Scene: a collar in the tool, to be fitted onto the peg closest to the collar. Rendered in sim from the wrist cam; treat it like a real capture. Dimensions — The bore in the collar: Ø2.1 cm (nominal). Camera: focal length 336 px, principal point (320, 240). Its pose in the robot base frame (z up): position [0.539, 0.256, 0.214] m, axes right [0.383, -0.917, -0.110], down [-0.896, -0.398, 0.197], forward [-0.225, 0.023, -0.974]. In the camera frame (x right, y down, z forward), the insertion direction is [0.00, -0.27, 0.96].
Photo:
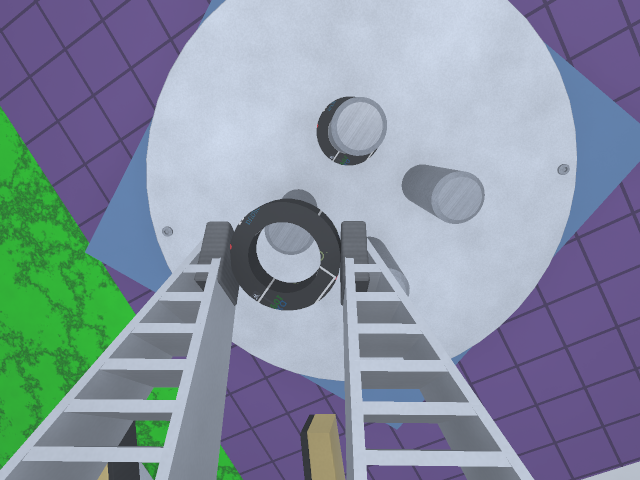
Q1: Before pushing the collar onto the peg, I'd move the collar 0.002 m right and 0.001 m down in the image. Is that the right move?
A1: No. That move goes the wrong way. Tilt the collar's rear end 5.8 degrees right, pivoting on its leading end. Move the collar 0.002 m left and 0.001 m down in the image. Then push it straight on.
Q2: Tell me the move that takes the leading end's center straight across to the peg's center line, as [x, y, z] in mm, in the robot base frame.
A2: [-1.9, 1.8, 0.2]
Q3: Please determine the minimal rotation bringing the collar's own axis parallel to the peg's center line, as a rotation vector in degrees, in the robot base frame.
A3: [6, 1, 0]
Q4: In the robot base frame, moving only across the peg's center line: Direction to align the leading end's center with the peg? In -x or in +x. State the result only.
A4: -x
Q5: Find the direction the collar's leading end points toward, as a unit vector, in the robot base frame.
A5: [0.04, 0.02, -1.00]
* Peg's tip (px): (289, 231)
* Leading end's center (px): (289, 250)
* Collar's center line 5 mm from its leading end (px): (286, 255)
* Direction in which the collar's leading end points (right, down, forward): [0.10, -0.24, 0.97]
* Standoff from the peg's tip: 0.028 m
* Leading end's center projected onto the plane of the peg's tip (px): (296, 229)
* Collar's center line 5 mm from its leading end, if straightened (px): (288, 255)
